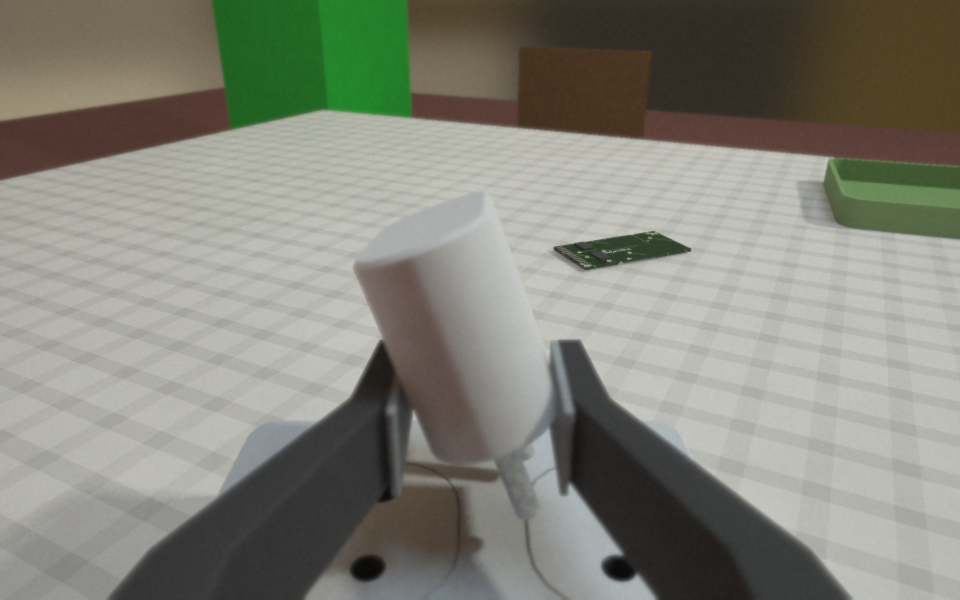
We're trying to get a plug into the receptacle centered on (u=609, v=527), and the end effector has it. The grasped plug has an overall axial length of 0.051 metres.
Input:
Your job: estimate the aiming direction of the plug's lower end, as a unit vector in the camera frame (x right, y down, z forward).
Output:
[0.34, 0.90, 0.26]
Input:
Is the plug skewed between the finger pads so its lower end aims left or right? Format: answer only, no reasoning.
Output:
Right
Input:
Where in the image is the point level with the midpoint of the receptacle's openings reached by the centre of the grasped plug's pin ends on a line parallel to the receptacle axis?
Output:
(525, 510)
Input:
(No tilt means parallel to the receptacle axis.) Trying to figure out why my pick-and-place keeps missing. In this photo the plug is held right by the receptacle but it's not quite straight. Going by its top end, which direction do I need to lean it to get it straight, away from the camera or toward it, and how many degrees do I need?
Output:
Toward the camera, 5°
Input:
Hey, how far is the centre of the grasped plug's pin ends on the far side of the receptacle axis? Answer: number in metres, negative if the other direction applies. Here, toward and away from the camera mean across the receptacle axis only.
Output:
0.002
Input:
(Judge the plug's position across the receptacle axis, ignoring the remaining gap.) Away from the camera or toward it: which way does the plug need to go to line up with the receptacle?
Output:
toward
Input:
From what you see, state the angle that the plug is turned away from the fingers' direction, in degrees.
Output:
98°
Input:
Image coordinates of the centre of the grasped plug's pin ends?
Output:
(526, 482)
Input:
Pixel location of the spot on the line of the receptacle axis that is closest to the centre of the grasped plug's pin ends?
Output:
(612, 499)
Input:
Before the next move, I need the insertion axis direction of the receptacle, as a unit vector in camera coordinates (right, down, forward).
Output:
[0.00, 0.91, 0.41]
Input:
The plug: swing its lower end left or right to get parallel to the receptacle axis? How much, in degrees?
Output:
Left, 21°
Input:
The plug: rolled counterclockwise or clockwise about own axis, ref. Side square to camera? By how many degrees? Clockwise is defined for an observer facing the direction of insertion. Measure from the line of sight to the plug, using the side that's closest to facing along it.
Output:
Clockwise, 9°
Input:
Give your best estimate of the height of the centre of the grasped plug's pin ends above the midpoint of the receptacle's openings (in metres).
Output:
0.006 m
